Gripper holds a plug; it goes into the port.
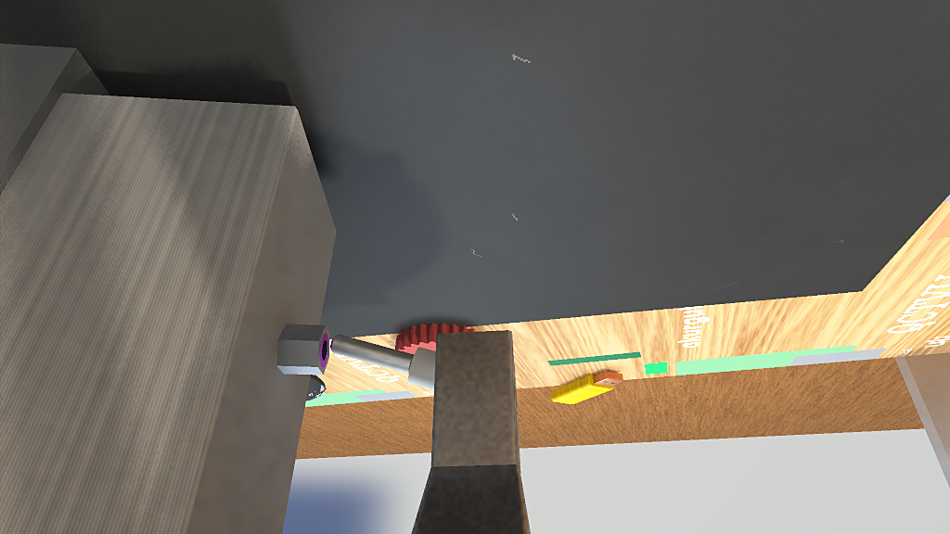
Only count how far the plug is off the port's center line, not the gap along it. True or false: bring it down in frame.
True
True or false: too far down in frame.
False
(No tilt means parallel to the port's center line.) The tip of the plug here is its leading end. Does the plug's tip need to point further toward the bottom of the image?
Yes
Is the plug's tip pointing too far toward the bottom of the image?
No
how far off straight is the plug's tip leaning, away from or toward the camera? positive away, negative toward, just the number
+8.6°
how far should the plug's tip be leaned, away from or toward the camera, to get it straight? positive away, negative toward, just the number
-8.6°
